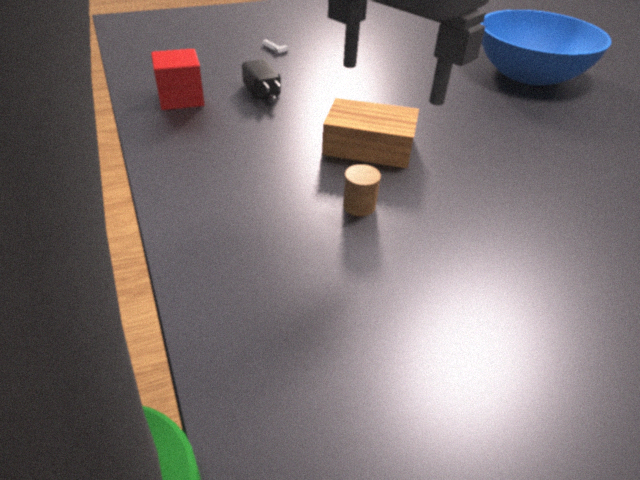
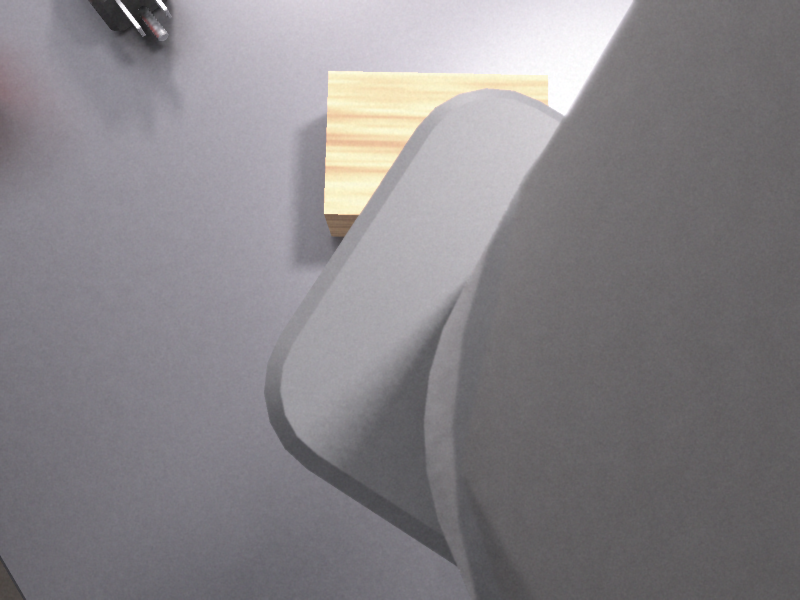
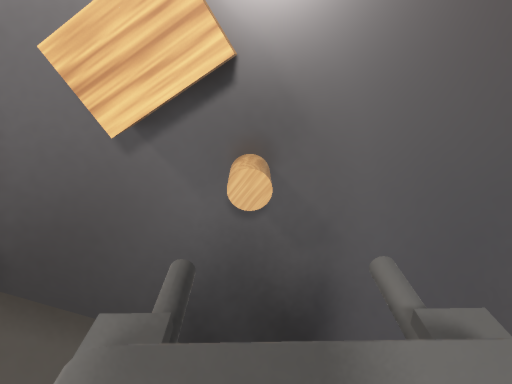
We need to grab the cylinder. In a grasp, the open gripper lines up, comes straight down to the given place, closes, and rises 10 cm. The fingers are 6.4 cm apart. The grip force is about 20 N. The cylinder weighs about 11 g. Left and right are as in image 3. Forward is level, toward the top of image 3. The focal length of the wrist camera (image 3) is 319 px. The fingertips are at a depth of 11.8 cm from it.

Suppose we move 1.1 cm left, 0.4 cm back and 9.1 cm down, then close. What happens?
It's held firmly, and lifts cleanly.

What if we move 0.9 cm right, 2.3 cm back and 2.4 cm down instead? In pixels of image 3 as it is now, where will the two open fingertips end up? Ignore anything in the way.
(227, 279) and (364, 276)

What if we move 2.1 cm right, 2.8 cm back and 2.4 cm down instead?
(253, 286) and (387, 284)

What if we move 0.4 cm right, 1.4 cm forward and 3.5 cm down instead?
(215, 195) and (355, 193)

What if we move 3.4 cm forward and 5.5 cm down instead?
(209, 141) and (339, 139)

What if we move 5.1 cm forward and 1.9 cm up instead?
(168, 146) and (421, 143)

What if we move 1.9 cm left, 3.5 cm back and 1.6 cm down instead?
(165, 311) and (305, 309)

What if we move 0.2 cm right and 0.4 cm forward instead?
(200, 260) and (375, 257)
